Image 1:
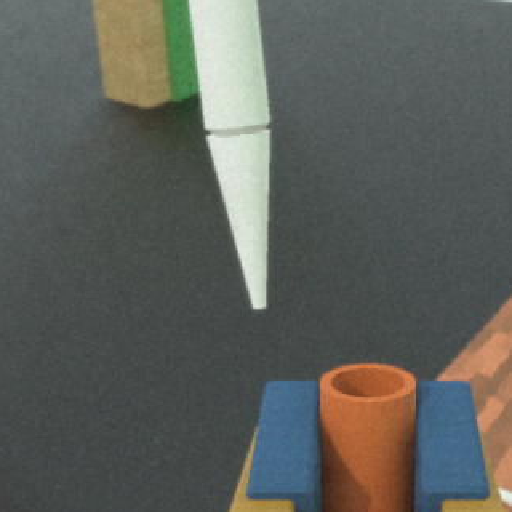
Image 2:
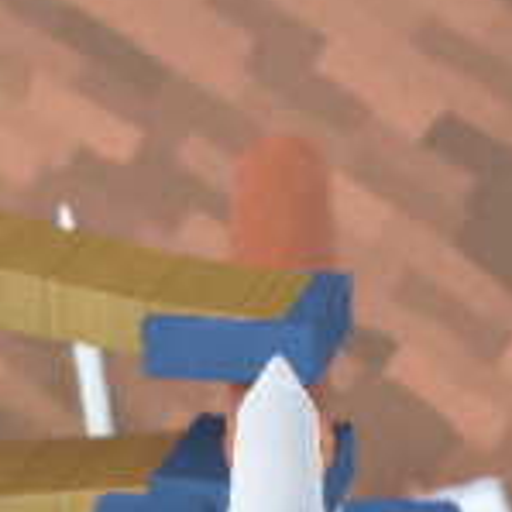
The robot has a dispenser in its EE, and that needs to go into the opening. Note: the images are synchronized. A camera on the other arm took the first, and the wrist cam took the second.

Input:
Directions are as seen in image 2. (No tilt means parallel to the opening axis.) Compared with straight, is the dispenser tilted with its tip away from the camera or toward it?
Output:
It's tilted with its tip away from the camera.

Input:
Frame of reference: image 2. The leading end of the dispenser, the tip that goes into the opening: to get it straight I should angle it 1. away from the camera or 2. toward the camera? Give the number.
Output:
2

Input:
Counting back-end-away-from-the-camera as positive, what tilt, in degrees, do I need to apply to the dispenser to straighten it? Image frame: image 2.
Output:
5 degrees

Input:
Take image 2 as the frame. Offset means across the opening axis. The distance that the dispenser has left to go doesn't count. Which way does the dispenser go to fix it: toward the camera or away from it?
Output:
Away from the camera, 13 mm.

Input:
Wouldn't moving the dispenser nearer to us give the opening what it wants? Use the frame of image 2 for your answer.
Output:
No
